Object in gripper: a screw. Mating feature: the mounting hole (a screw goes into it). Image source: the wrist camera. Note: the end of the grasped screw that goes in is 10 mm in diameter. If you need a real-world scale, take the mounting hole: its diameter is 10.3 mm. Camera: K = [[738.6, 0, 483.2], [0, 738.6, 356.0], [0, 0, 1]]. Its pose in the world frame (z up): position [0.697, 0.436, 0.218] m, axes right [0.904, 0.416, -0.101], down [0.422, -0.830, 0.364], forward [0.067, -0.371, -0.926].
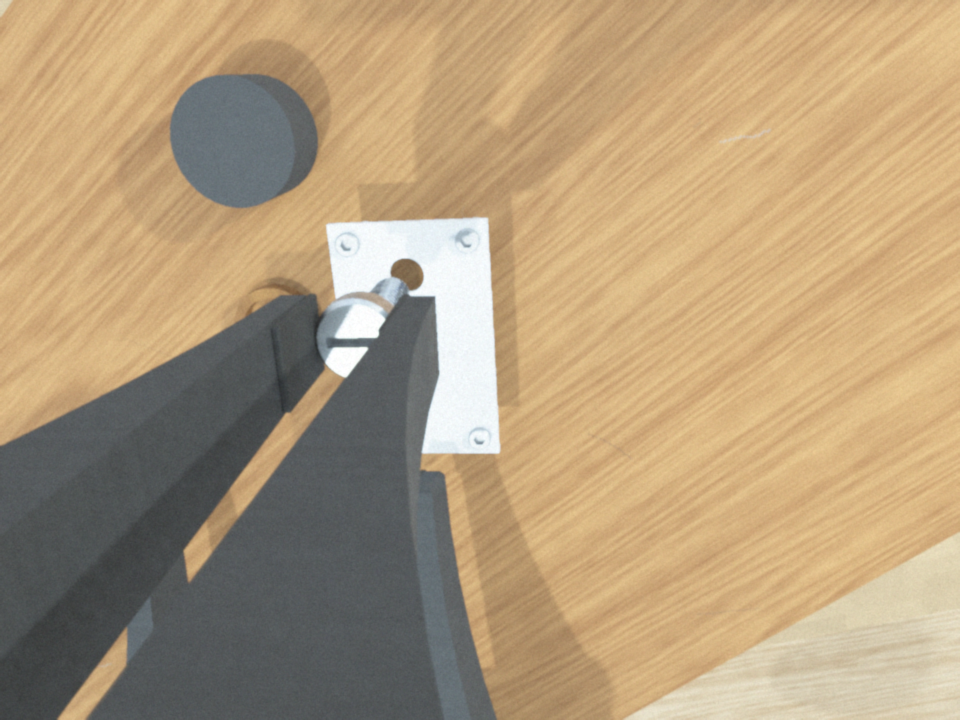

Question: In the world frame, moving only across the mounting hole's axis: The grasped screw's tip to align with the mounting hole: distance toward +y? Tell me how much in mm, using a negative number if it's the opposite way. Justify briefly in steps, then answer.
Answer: Move to the right ≈ -0.1 mm, along [0.91, 0.42, 0.00]
Move toward the bottom of the picture ≈ 0.1 mm, along [0.42, -0.91, 0.00]
y: -0.1 × 0.42 + 0.1 × -0.91 = -0.1 mm
Answer: -0.1
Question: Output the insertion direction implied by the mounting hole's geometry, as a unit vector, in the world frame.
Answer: [0.00, 0.00, -1.00]
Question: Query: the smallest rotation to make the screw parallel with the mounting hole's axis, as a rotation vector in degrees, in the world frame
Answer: [0, 0, 0]
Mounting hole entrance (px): (406, 275)
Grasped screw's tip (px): (392, 295)
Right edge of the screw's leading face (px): (410, 295)
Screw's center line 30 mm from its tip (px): (362, 334)
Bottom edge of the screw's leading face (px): (392, 312)
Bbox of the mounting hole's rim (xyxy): [388, 257, 424, 293]
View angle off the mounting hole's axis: 19 degrees
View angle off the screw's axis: 21 degrees
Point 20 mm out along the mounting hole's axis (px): (390, 296)
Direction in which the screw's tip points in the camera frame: [0.10, -0.37, 0.93]
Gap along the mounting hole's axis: 19.2 mm
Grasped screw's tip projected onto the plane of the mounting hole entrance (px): (406, 275)
